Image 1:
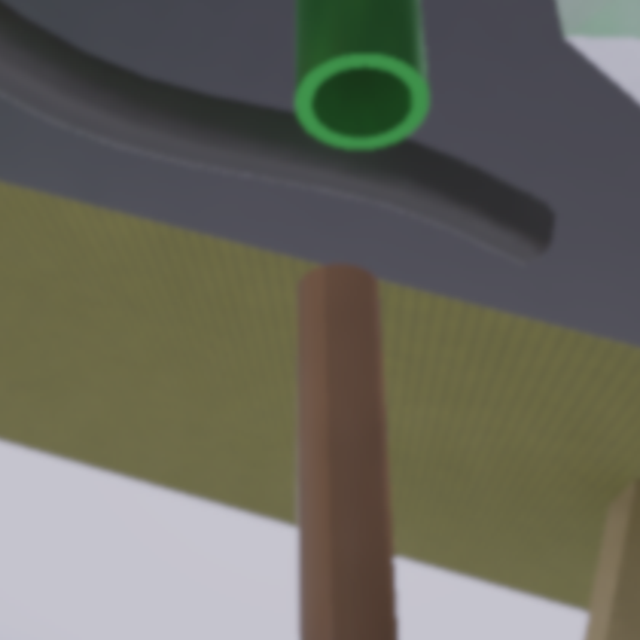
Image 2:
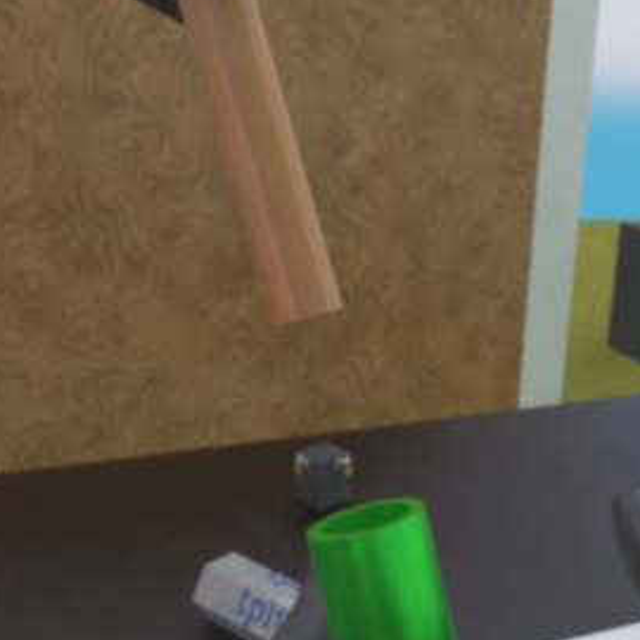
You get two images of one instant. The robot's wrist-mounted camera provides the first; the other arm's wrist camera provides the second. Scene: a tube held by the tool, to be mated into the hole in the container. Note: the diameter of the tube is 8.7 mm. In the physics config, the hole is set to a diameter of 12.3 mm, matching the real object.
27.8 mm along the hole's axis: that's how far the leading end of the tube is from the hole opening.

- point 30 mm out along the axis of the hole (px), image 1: (371, 315)

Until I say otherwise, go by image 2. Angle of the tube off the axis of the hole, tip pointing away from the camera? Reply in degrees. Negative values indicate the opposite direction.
0
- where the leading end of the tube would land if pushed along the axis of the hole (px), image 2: (360, 527)
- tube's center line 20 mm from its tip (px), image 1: (343, 461)
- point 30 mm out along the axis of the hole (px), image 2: (311, 297)

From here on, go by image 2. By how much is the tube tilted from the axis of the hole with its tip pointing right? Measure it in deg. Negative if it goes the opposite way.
2

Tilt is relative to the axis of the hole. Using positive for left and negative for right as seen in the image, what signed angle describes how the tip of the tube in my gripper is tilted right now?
-2°

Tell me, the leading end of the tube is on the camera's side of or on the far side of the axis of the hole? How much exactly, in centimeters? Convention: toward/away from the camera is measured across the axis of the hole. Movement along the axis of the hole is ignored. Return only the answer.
0.38 cm to the camera's side

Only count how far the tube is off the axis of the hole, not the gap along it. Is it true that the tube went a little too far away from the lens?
No
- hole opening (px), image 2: (365, 518)
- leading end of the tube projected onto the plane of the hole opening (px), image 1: (333, 92)
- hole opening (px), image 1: (362, 103)

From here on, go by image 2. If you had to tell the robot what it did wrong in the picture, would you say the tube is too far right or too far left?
I'd say it's too far left.

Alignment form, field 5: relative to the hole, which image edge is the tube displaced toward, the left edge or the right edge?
Left edge
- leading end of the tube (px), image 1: (338, 288)
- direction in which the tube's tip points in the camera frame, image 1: [-0.02, -0.84, 0.55]
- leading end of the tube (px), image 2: (308, 316)
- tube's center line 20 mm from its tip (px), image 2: (262, 157)

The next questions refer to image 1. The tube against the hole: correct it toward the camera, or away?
away

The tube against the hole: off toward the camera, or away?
toward the camera
